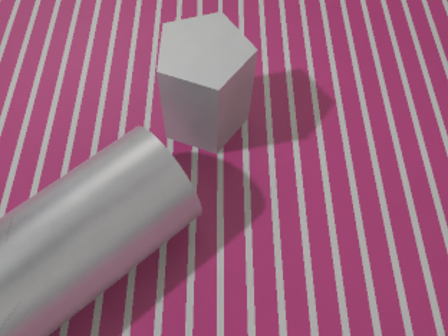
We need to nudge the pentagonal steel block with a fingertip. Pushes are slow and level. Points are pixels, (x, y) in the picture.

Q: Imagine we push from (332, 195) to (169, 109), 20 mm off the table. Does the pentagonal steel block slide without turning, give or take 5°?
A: No.
